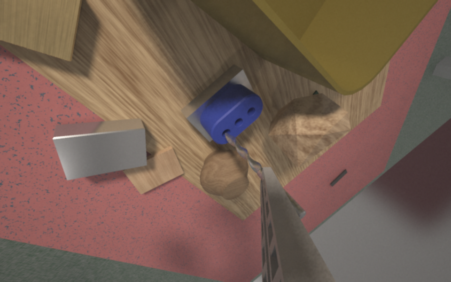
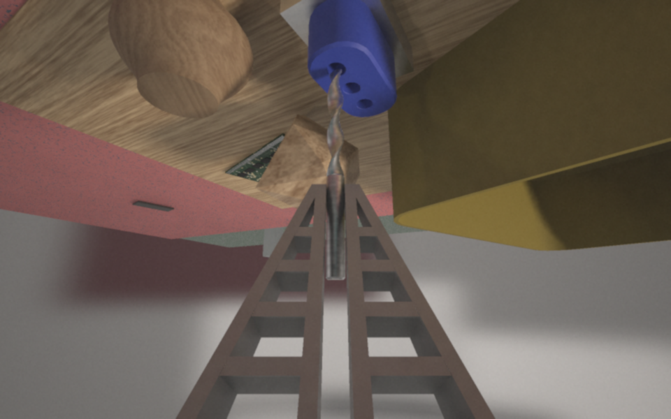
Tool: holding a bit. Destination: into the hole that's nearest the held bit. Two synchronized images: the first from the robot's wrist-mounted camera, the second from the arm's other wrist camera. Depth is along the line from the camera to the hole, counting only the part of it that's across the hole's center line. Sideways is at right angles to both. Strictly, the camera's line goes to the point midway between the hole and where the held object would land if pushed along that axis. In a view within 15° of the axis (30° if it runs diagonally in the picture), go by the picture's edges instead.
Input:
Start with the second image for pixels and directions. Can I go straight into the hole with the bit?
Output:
Yes. It's lined up and straight, so slide it straight in.
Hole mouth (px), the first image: (226, 133)
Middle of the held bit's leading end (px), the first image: (227, 134)
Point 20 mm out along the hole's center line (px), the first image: (241, 150)
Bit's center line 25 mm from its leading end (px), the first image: (247, 156)
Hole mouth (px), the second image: (336, 69)
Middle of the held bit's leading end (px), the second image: (335, 73)
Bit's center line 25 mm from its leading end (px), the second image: (335, 138)
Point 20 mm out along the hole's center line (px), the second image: (336, 120)
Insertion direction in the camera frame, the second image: [0.00, -0.96, 0.27]
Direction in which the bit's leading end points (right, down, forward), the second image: [0.00, -0.96, 0.27]
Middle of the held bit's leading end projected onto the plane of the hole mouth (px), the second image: (335, 69)
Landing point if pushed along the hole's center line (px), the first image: (226, 133)
